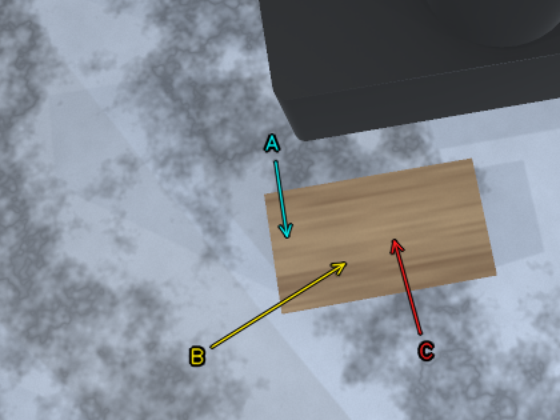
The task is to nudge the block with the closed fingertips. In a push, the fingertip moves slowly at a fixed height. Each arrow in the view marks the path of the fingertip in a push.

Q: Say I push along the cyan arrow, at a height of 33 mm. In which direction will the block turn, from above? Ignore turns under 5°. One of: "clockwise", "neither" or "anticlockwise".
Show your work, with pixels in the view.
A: The push goes from (275, 161) to (287, 236).
In the view, it goes mostly down.
The center of mass is at (377, 241).
The push's line passes left of the center of mass.
Pushing down, left of the center of mass, turns it counterclockwise.
Answer: anticlockwise
